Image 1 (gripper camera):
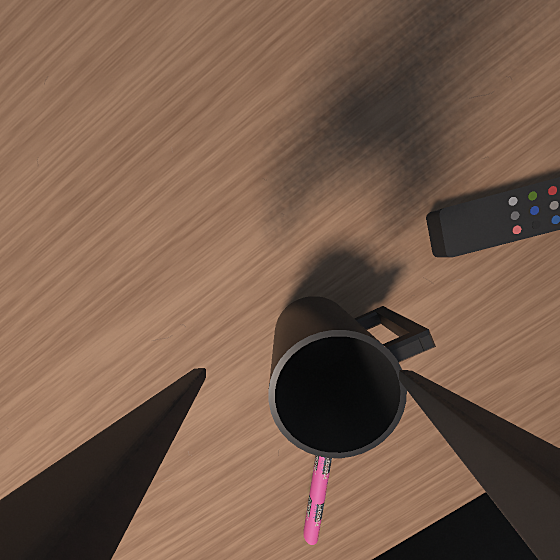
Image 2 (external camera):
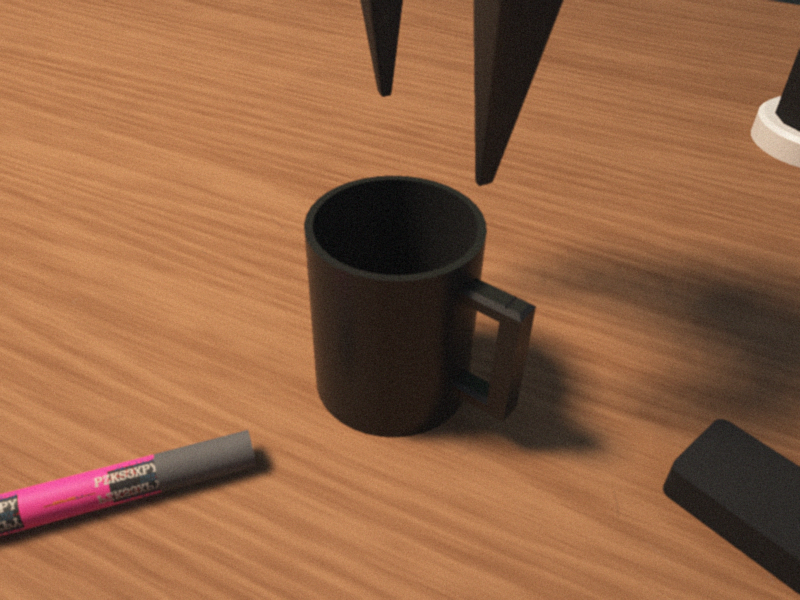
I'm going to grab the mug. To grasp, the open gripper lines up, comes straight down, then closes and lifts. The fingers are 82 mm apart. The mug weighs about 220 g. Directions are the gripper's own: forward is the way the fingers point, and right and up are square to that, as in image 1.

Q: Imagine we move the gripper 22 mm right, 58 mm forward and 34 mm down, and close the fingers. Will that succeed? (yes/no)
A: yes

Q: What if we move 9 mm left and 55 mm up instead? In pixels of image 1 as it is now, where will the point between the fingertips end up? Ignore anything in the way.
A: [281, 242]

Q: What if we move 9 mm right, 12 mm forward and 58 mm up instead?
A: [321, 236]
